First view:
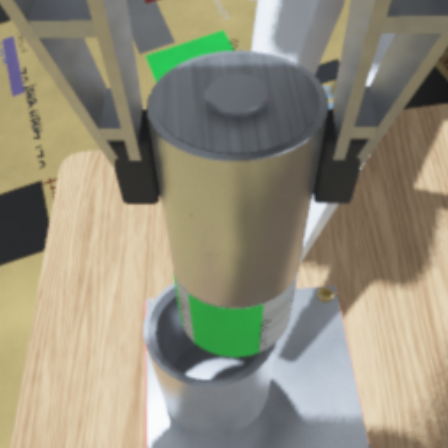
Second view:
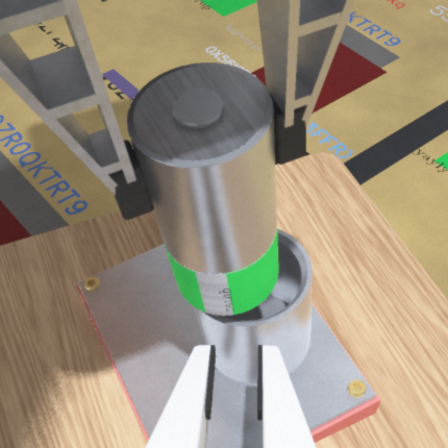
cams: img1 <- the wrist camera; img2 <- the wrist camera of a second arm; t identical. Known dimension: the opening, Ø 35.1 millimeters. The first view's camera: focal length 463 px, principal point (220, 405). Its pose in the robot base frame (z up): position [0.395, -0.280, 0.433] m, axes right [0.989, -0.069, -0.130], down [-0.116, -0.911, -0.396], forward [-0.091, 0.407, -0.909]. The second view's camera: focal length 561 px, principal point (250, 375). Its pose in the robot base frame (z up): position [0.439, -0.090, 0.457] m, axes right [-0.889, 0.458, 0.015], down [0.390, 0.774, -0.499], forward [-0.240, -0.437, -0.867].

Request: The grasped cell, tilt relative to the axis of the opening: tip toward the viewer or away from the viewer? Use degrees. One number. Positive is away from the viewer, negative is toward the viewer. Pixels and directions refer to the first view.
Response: -2

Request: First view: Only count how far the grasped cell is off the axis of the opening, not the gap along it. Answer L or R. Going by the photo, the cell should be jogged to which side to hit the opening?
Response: L

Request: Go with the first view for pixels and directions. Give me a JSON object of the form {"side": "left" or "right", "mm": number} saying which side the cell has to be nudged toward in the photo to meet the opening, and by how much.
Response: {"side": "left", "mm": 7.6}
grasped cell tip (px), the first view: (235, 310)
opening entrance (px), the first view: (210, 326)
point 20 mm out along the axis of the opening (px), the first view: (207, 284)
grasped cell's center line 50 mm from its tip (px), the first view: (236, 155)
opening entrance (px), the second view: (249, 273)
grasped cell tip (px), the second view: (227, 271)
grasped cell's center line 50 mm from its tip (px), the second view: (206, 149)
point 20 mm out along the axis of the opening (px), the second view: (243, 232)
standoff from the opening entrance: 0.0065 m
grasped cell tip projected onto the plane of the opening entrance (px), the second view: (229, 283)
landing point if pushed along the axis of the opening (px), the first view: (234, 323)

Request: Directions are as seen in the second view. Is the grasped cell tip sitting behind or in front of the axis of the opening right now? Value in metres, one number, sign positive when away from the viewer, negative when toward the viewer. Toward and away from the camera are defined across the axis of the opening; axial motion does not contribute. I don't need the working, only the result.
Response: -0.0031

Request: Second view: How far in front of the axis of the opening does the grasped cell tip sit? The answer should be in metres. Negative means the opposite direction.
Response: 0.0031

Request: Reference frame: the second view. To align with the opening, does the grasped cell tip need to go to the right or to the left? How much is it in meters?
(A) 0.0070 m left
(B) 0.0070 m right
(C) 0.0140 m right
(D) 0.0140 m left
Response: B

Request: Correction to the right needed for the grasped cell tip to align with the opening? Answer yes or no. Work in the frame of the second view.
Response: yes
